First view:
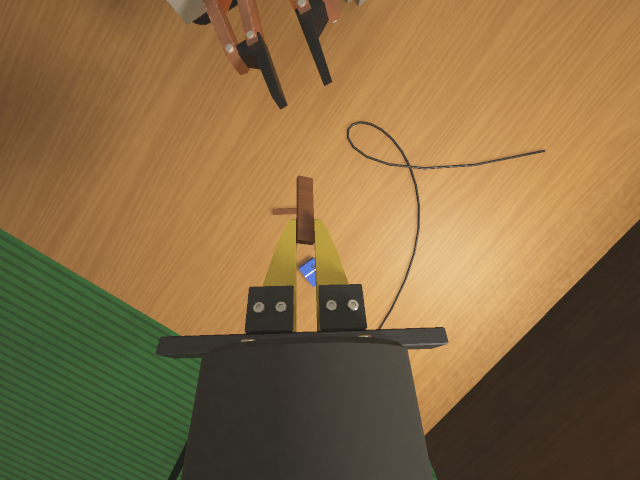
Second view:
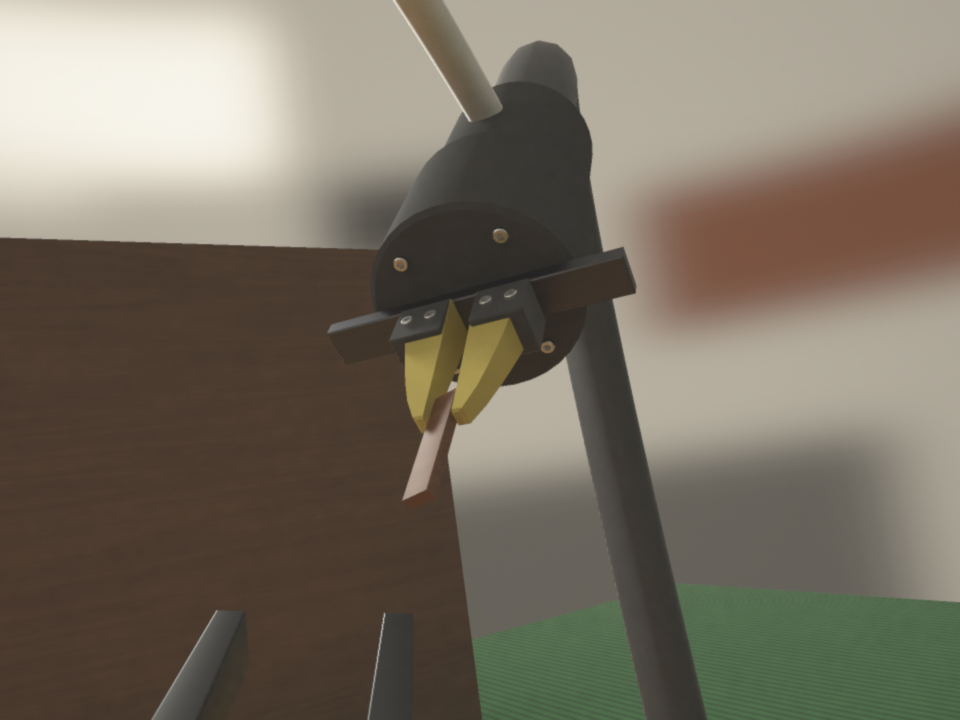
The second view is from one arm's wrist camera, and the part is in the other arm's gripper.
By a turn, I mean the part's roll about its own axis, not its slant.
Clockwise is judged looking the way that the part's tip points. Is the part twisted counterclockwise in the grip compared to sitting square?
No

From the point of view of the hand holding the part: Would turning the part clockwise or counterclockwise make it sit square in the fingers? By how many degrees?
16° counterclockwise

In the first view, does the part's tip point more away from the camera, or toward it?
Away

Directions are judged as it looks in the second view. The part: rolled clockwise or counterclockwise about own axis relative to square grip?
Counterclockwise

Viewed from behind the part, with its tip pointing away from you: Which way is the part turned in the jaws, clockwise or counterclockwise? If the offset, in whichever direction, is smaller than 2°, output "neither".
Clockwise
